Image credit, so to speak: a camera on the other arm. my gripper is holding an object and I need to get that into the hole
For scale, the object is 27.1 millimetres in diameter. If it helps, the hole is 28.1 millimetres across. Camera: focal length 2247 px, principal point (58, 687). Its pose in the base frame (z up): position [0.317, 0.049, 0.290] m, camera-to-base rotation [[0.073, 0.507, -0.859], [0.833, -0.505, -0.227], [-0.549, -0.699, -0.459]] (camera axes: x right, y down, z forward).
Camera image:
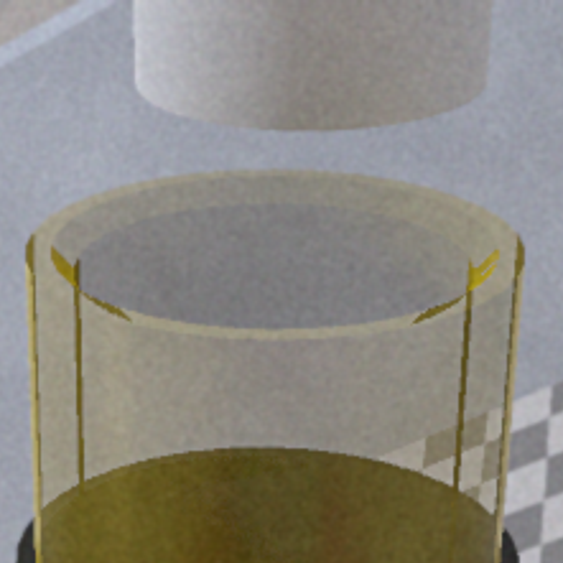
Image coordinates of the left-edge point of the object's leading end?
(135, 78)

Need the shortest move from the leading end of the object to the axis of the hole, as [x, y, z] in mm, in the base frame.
[21.7, -5.2, 3.3]

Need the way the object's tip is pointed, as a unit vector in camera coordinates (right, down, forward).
[0.04, 0.85, 0.52]

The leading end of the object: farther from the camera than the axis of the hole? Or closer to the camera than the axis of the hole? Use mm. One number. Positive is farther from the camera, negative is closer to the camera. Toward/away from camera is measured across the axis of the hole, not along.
+22.4

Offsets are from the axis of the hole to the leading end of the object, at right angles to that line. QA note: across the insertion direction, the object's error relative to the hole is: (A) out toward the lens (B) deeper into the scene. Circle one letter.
B

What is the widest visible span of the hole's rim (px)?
401 px

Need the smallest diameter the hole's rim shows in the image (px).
137 px

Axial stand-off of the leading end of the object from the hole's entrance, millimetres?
5.7 mm

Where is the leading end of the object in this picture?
(310, 77)

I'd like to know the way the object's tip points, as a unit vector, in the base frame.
[-0.01, -0.52, -0.85]

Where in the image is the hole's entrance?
(272, 246)

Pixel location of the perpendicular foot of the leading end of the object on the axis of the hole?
(274, 167)

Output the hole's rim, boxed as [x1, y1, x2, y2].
[73, 182, 474, 320]

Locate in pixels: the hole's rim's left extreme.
(73, 244)
